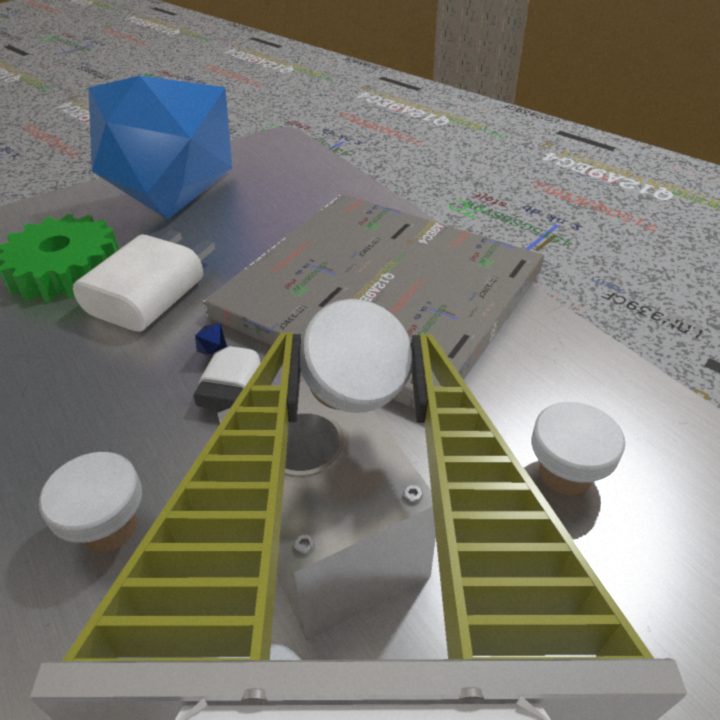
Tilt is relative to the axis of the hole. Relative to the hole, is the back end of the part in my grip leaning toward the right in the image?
Yes
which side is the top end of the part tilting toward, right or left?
right
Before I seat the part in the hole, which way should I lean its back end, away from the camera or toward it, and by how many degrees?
Away from the camera, by 26 degrees.
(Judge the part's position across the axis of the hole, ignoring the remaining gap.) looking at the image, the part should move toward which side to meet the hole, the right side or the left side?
the left side
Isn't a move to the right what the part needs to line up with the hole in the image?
No
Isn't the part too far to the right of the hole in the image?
Yes
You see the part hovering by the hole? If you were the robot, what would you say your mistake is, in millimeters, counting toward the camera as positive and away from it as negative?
-9 mm
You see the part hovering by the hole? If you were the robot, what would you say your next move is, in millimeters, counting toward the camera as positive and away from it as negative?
+9 mm
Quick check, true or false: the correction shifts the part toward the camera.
True
